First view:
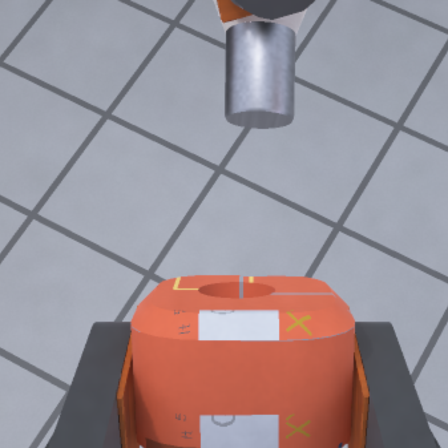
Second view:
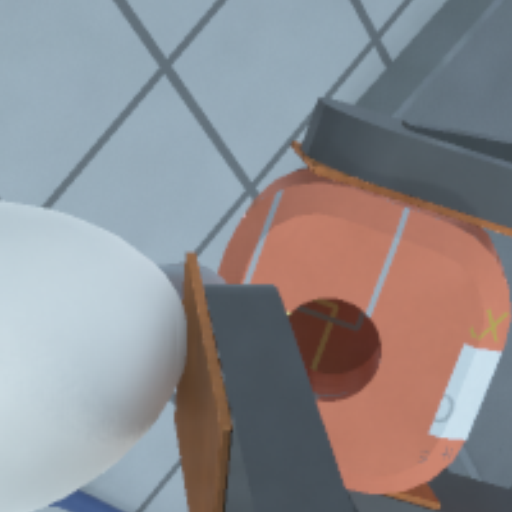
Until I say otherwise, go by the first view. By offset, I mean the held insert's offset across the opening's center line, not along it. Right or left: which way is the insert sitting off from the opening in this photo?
right
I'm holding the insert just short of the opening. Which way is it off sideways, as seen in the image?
Right.
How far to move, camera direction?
11.3 mm toward the camera.
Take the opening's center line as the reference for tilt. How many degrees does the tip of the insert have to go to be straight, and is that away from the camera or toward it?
16°, away from the camera
